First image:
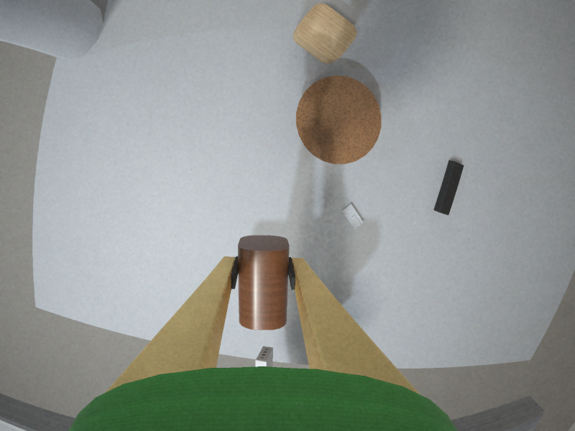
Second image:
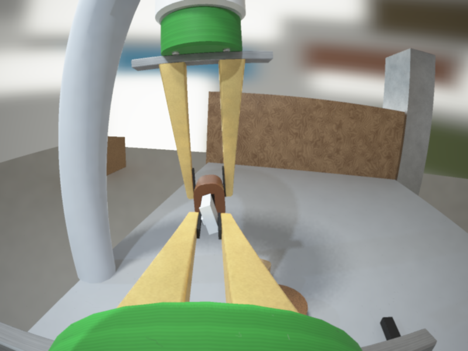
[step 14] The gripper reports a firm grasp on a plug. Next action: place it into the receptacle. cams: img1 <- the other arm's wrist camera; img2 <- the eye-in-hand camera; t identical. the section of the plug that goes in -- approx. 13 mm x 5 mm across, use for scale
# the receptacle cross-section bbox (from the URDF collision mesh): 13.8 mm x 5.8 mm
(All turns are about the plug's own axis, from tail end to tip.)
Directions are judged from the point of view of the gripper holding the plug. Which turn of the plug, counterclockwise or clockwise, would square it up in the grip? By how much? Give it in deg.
21° clockwise
